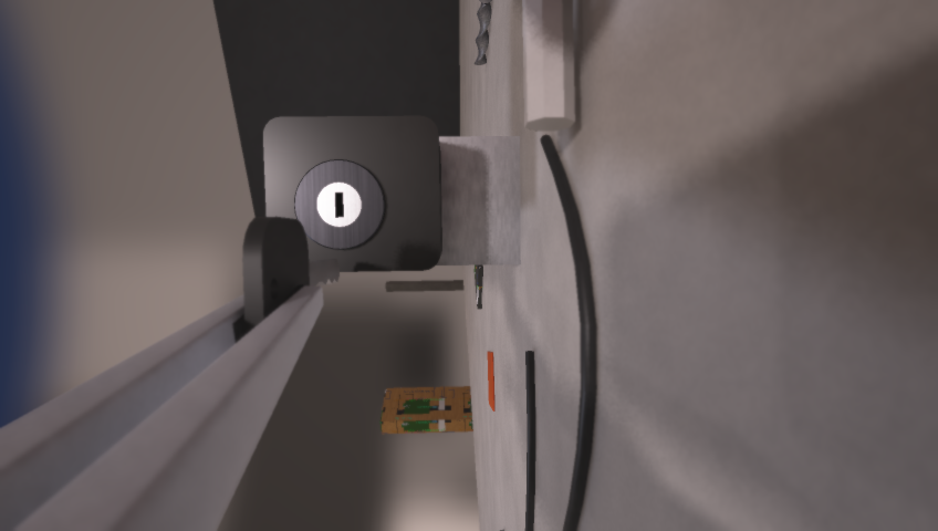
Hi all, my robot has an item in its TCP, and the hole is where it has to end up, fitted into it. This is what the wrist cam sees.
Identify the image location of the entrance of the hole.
(339, 204)
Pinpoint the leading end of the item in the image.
(335, 271)
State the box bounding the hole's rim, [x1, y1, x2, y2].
[334, 191, 344, 217]
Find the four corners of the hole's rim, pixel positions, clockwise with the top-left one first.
(334, 191), (343, 191), (344, 217), (335, 217)
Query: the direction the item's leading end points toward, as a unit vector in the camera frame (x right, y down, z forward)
[-0.01, -0.05, 1.00]
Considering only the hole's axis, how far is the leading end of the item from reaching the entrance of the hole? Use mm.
Unclear from nearly end-on: probably 0 to 17 mm. A look from the side would settle it.
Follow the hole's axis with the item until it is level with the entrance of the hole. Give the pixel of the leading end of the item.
(341, 269)
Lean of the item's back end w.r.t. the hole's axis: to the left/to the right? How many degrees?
left, 1 degree
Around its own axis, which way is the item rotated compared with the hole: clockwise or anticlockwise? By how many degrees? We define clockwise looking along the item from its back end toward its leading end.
0 degrees
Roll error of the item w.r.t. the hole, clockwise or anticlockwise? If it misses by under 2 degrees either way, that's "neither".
neither
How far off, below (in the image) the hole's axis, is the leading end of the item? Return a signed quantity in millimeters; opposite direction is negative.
20.3
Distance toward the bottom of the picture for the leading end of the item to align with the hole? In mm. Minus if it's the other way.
-20.3
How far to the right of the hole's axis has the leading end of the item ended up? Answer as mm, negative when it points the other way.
0.3
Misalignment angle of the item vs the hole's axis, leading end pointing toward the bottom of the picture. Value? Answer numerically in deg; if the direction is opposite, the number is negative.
1
